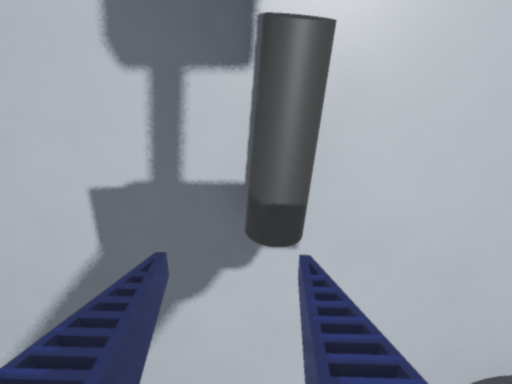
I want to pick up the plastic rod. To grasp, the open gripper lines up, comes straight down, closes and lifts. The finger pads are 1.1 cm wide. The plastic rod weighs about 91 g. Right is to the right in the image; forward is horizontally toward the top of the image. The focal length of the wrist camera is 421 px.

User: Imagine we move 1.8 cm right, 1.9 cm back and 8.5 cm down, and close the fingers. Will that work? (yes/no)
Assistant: yes

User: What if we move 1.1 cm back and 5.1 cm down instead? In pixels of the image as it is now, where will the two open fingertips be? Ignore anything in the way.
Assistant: (192, 221) and (291, 222)

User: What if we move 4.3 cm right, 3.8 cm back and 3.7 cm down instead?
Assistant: (277, 283) and (377, 285)

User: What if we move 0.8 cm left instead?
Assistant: (145, 263) and (275, 266)

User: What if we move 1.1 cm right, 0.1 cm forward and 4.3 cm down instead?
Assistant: (210, 207) and (315, 208)
